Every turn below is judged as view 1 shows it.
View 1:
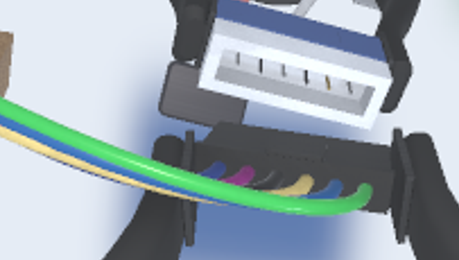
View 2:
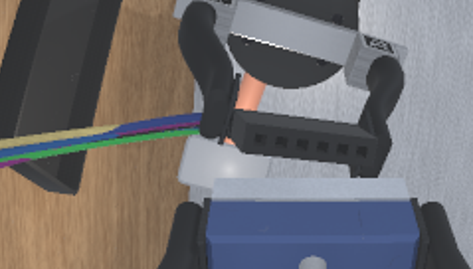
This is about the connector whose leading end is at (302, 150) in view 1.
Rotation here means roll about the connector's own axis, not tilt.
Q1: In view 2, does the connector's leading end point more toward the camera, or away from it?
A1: Toward

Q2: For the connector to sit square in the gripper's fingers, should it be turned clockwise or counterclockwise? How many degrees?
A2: 6° counterclockwise
